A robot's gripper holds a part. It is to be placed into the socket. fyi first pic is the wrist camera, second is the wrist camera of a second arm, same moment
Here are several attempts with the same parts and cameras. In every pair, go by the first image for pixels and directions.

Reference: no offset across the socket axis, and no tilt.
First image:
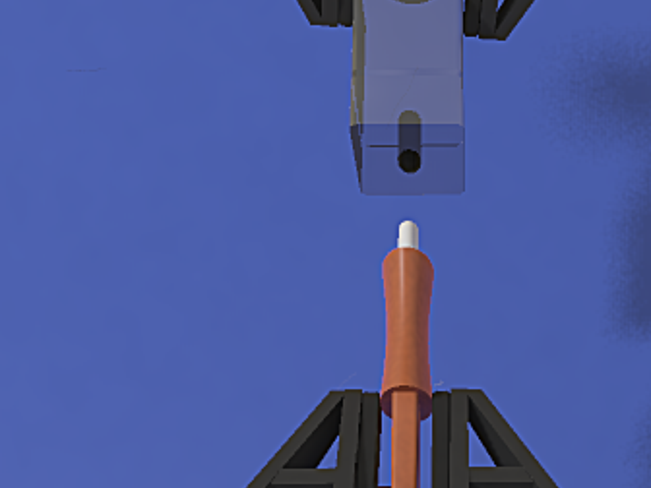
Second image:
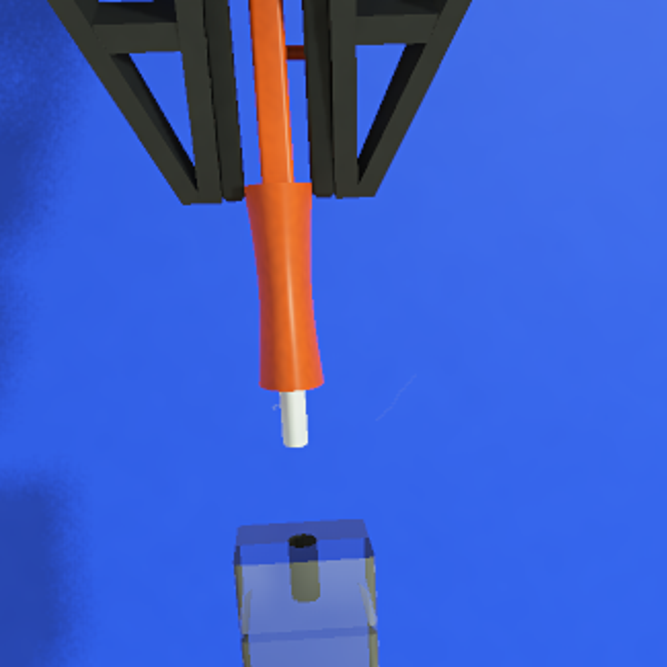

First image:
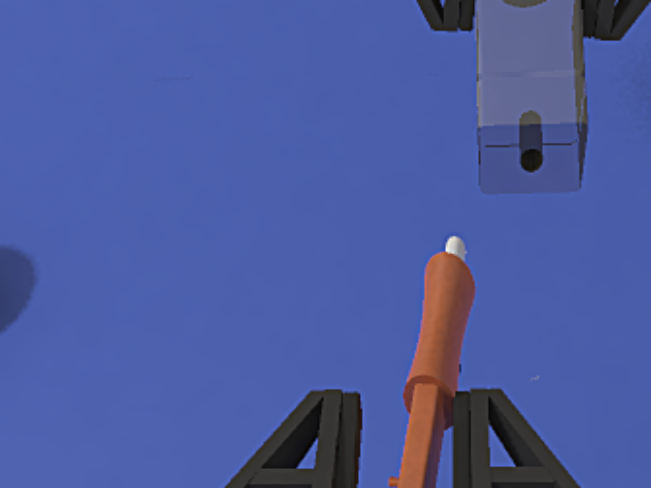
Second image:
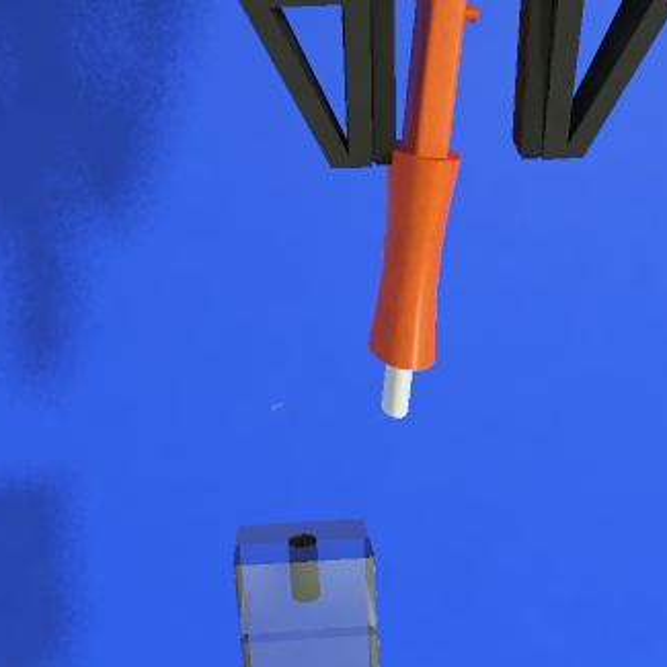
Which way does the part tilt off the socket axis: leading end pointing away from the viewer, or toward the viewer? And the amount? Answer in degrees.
away, 10°

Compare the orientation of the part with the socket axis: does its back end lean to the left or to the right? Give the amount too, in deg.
left, 7°

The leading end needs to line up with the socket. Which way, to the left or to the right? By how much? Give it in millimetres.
right, 8.4 mm

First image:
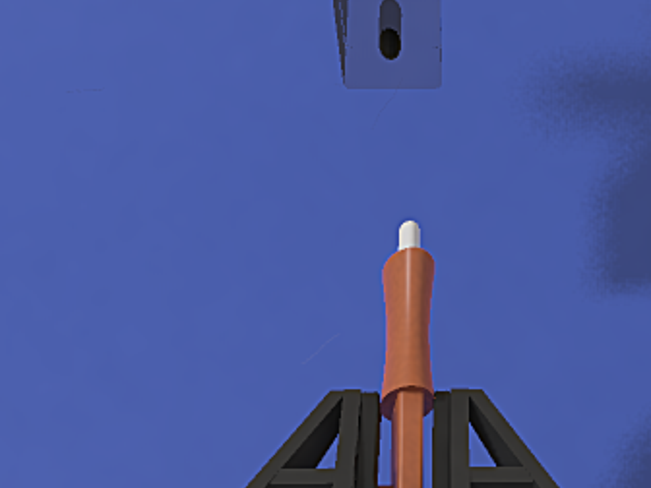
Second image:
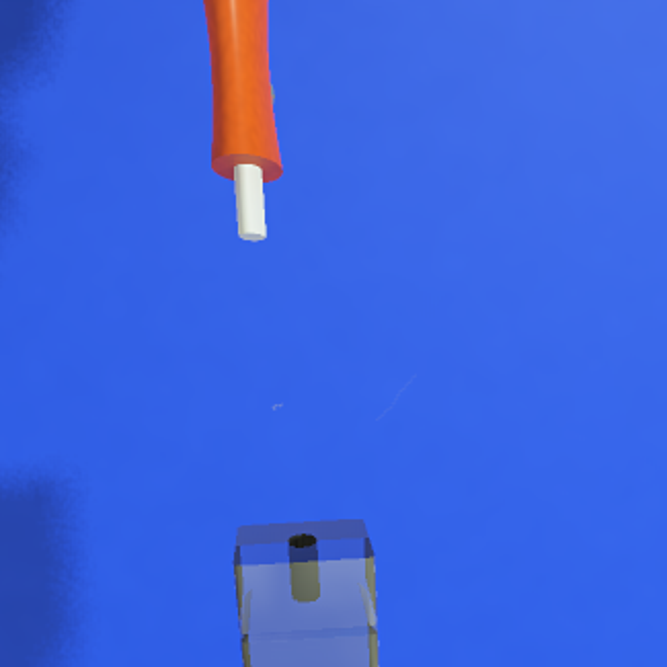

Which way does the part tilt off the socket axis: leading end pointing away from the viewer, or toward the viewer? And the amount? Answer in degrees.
toward, 8°

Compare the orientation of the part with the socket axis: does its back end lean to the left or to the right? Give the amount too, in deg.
0°

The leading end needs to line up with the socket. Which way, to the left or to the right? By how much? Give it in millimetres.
left, 2.4 mm
